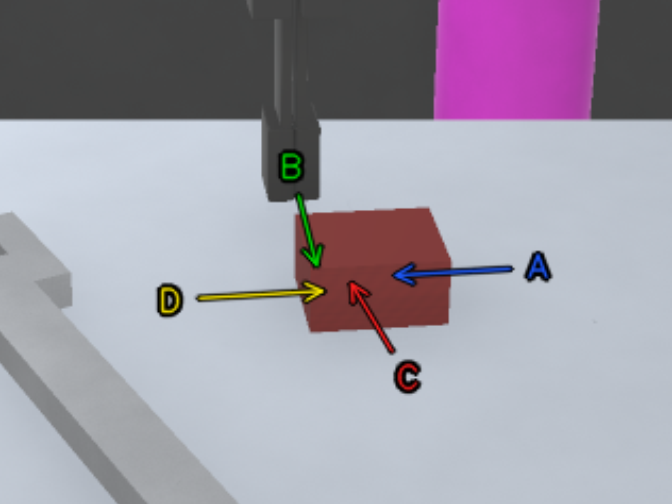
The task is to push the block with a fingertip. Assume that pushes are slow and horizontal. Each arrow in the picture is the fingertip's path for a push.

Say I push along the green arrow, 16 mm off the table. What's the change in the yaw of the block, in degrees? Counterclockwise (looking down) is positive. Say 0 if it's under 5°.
42
